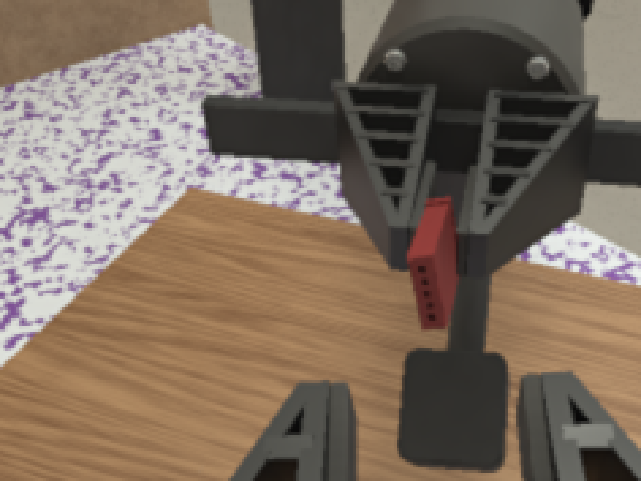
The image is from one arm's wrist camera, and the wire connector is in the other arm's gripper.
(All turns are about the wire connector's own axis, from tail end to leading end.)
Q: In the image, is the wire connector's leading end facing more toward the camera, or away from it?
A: toward

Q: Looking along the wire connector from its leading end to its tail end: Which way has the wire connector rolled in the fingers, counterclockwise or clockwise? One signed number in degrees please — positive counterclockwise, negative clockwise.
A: 12

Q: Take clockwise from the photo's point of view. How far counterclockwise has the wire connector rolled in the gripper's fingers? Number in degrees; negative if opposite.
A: 12

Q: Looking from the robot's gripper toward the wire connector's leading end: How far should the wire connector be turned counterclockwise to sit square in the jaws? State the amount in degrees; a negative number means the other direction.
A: 12
